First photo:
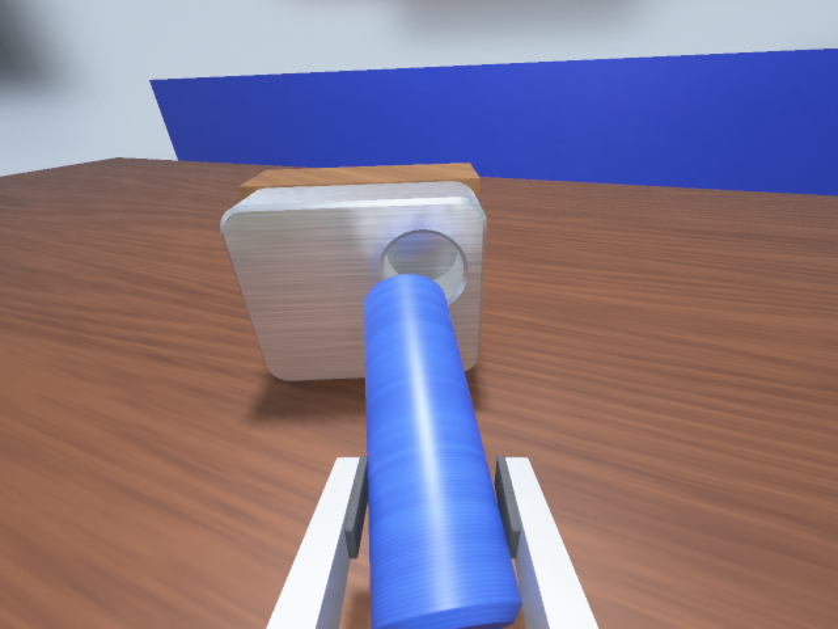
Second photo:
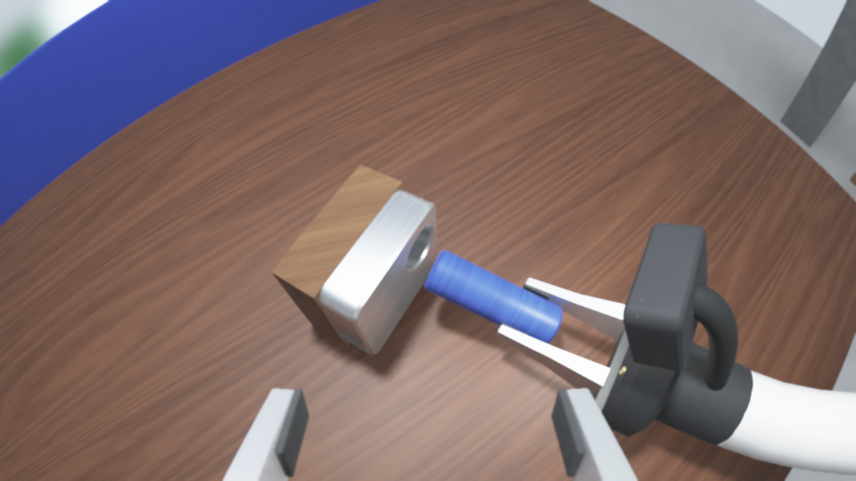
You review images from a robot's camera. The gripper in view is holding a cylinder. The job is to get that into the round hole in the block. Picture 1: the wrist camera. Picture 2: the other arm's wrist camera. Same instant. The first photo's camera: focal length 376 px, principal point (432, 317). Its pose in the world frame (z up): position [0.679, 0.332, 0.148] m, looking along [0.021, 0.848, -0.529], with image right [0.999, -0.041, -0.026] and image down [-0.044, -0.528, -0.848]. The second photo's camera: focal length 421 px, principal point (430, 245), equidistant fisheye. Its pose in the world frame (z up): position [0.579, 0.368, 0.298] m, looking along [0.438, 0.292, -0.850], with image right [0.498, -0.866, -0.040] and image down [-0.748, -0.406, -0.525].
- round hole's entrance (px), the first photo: (423, 273)
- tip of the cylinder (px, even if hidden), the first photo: (404, 302)
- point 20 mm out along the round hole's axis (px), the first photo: (424, 304)
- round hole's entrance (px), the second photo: (420, 248)
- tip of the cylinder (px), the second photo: (432, 268)
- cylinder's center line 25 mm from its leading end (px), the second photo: (472, 288)
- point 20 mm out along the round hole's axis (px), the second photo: (451, 263)
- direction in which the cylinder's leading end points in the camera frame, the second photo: [-0.89, -0.44, 0.04]
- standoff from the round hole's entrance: 11.0 mm
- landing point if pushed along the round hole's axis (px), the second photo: (415, 260)
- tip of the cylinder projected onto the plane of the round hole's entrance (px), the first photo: (405, 285)

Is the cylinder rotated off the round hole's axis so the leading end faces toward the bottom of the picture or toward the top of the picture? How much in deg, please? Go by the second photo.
up, 1°

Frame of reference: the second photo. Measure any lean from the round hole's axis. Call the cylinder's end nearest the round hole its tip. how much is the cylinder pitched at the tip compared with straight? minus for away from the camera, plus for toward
+15°

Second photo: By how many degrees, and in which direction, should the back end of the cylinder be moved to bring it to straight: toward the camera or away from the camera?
15°, toward the camera
